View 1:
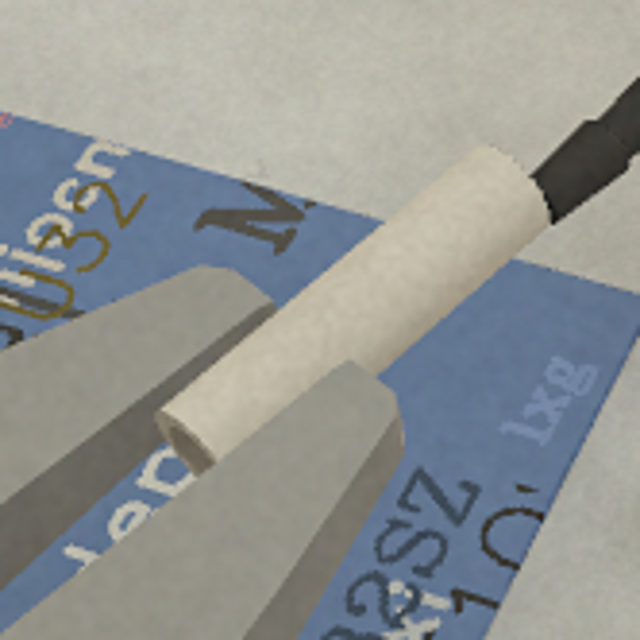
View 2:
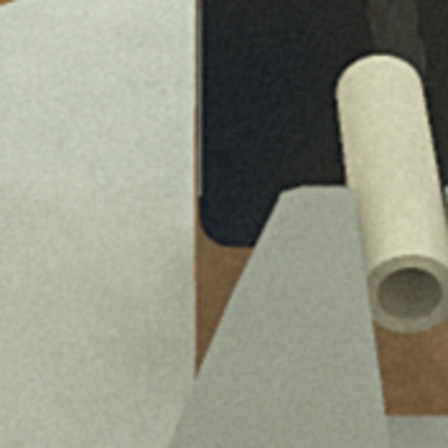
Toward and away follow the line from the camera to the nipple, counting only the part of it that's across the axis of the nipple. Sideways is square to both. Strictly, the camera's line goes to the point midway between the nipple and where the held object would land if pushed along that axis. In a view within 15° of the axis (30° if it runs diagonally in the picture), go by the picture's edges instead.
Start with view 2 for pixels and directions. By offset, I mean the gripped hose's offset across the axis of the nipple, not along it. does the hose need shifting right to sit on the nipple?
yes

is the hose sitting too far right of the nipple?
no

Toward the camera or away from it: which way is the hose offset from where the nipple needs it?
Toward

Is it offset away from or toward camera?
Toward

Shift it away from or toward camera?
Away
